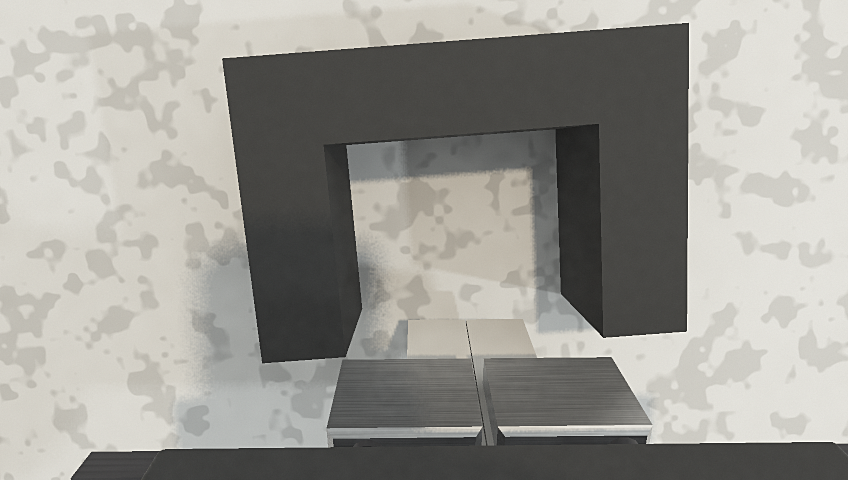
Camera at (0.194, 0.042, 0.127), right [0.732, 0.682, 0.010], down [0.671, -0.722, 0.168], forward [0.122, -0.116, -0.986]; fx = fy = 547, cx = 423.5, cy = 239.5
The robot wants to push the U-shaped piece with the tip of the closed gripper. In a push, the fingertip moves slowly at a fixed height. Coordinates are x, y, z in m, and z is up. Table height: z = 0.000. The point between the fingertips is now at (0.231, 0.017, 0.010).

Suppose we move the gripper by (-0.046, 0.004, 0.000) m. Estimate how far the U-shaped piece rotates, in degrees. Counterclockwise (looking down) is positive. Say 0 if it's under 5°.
-26

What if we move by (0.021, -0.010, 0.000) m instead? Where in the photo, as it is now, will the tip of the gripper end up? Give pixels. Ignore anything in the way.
(498, 430)
